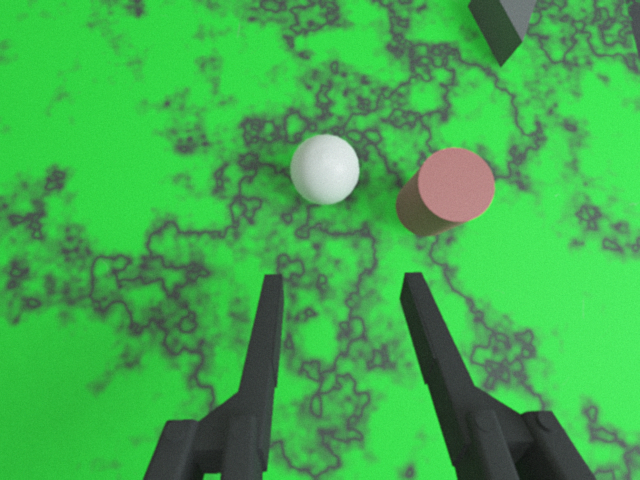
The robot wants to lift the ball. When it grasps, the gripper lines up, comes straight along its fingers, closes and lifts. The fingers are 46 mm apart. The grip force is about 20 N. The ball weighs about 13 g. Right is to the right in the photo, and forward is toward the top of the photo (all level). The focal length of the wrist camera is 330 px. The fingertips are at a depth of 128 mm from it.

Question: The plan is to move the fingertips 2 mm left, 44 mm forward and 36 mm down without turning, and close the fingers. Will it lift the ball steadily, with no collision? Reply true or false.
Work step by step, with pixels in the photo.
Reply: Open fingertips: (287, 201) and (376, 200)
Their height above the table: 10 mm
Way in: clear.
The fingers overlap it by 10 mm from their tips.
They meet a corner or a slope.
That's too steep for friction to hold.
Answer: false
